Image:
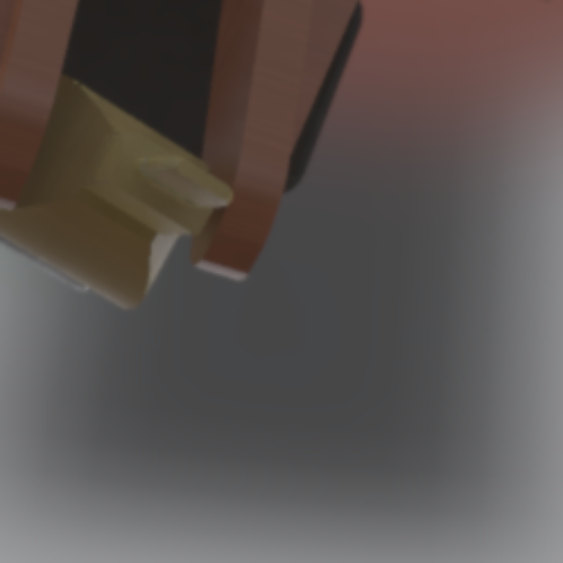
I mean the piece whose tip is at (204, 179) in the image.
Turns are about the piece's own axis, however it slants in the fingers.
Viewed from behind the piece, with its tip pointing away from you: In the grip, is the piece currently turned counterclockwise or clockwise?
counterclockwise
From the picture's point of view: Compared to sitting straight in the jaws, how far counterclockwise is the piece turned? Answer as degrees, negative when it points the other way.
-13
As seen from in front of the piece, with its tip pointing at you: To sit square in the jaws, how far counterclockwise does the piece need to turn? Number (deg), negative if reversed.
13
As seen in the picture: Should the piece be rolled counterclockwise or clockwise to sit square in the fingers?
counterclockwise
